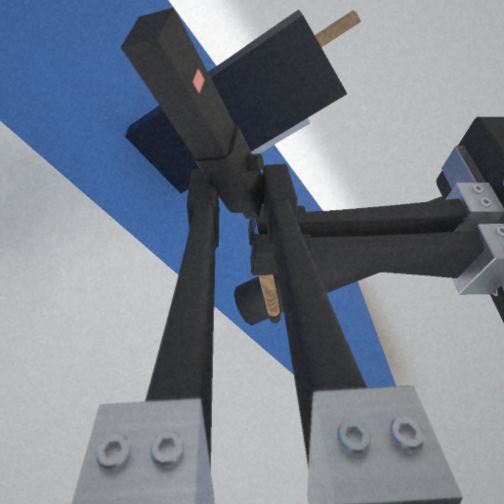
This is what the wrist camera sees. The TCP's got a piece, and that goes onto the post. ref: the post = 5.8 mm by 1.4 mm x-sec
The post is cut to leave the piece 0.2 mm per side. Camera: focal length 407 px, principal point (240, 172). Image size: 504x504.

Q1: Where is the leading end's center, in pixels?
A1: (254, 207)
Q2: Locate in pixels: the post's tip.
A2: (254, 222)
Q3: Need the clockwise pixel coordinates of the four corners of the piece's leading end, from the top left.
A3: (249, 197), (263, 197), (259, 218), (245, 219)
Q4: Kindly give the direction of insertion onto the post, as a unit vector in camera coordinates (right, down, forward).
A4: [0.15, 0.66, 0.74]
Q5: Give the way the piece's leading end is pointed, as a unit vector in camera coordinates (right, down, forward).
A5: [0.35, 0.61, 0.71]
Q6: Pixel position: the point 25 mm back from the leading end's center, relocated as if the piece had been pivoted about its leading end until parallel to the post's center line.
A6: (245, 167)
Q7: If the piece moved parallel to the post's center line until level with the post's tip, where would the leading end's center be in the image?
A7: (257, 223)
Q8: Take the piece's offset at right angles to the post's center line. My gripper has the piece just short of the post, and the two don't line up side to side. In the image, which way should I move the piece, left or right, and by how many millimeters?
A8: Left, 1 mm
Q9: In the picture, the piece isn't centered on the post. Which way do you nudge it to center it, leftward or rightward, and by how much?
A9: Leftward, 1 mm
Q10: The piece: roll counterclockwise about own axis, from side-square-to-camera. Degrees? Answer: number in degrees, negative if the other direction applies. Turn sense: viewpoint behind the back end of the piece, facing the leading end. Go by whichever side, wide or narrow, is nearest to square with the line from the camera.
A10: -35
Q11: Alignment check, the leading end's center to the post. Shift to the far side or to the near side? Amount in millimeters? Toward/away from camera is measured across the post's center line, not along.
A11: 1 mm to the far side
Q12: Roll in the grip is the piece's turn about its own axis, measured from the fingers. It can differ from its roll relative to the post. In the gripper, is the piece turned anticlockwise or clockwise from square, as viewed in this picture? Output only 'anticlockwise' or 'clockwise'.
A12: clockwise
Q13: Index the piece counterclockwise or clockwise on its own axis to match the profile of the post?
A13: counterclockwise
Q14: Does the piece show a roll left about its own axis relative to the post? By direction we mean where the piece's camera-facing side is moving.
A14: yes
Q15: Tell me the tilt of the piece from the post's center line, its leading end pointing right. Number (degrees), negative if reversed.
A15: 12
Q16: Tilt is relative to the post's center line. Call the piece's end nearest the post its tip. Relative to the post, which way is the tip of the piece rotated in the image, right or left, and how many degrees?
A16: Right, 12 degrees
